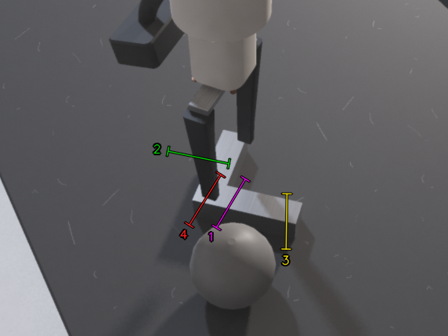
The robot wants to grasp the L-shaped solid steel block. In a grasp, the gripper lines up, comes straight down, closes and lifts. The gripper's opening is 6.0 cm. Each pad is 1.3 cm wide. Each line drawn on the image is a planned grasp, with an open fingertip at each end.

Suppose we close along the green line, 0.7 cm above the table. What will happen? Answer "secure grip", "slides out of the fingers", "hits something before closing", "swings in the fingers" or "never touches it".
hits something before closing
